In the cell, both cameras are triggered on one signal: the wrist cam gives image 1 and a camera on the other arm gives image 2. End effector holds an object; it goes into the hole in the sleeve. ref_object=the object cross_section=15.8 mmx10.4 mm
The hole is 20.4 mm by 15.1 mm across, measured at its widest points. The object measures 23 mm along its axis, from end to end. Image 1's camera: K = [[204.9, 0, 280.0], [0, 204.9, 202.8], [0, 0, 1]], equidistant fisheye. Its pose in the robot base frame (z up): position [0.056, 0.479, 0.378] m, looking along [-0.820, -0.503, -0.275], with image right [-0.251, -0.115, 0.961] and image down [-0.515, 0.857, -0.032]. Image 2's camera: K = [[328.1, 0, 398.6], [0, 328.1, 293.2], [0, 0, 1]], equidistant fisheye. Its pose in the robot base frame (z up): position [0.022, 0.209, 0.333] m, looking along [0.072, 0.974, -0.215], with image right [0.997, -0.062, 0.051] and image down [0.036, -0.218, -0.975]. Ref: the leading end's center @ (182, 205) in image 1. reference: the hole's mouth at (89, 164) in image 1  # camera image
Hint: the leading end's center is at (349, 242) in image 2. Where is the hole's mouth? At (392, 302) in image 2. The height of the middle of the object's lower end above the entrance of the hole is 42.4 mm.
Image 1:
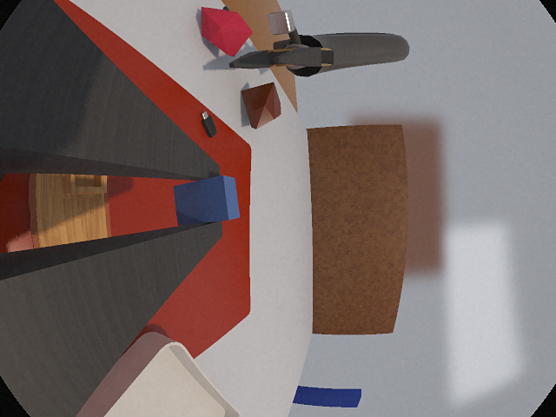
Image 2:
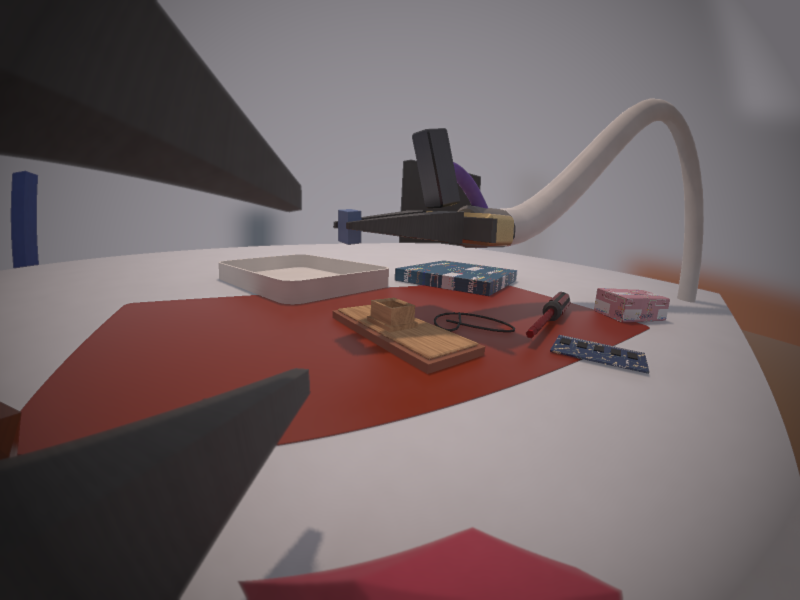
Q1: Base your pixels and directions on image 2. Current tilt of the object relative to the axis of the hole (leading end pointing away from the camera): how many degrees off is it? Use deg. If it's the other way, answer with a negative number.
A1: 8

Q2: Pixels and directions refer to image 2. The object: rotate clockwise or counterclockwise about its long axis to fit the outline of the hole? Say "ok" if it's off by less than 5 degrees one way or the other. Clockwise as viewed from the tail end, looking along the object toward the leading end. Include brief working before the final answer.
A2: Across its leading end, its midline runs from (343, 243) to (355, 241)
Matched to the hole, that would run from (343, 243) to (355, 241)
So it's rolled about 0°
=> ok

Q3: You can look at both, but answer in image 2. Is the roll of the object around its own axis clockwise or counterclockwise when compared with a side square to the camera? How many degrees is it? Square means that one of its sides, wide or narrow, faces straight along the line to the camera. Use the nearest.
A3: Counterclockwise, 28 degrees

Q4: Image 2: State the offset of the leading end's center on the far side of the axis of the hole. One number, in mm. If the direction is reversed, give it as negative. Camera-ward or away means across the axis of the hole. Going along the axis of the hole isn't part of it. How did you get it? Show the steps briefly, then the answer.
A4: Image 2: leading end at (349, 242), hole at (392, 302)
Image 1: leading end at (182, 205), hole at (89, 164)
Let g be the gap along the axis, d the offset away from image 2's camera, and s the offset to the right in image 2
s ≈ -32.9 mm
In image 2 it looks 41.7 mm out along the axis: 0.97 g + 0.24 d + 0.02 s = 41.7
In image 1 it looks 28.4 mm out along the axis: 0.39 g - 0.79 d - 0.47 s = 28.4
Solving: g = 42.5 mm, d = 4.6 mm
=> 4.6
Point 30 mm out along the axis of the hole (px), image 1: (116, 151)
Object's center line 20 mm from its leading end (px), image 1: (224, 198)
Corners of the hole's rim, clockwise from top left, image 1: (78, 141), (104, 145), (101, 186), (75, 186)
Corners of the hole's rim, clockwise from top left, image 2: (376, 300), (393, 298), (409, 304), (392, 307)
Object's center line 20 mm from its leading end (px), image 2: (349, 214)
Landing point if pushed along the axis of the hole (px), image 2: (348, 299)
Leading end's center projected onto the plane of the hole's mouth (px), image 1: (130, 207)

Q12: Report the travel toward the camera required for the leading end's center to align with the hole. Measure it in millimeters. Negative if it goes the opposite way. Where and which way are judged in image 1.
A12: 21.2

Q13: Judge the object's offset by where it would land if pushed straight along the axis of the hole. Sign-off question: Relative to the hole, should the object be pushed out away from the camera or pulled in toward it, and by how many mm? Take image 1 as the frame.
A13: In toward the camera, 21.2 mm

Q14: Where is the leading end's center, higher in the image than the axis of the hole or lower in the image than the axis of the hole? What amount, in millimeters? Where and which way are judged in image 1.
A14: Lower, 25.5 mm

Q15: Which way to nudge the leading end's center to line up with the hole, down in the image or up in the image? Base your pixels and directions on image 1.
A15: Up

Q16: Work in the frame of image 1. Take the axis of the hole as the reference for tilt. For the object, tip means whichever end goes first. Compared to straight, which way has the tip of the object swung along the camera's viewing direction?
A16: Toward the camera

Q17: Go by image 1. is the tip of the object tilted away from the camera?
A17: no
